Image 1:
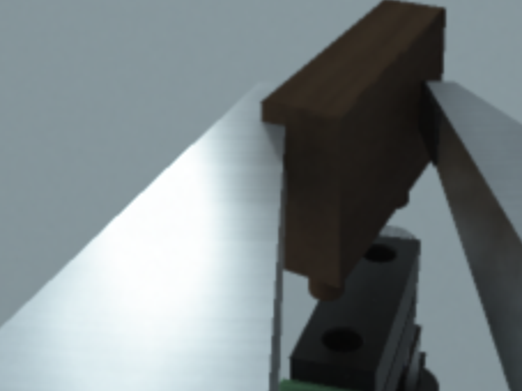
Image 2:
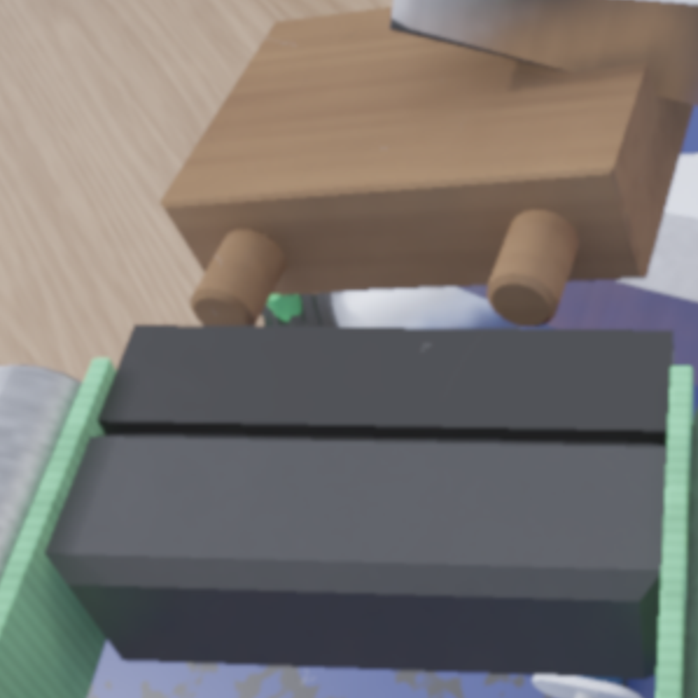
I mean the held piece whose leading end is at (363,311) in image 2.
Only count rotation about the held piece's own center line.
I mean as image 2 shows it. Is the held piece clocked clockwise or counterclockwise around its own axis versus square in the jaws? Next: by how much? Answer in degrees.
Counterclockwise, 28 degrees

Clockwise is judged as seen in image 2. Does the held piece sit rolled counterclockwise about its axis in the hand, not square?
Yes

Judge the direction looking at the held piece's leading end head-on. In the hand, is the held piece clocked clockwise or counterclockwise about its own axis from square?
Counterclockwise
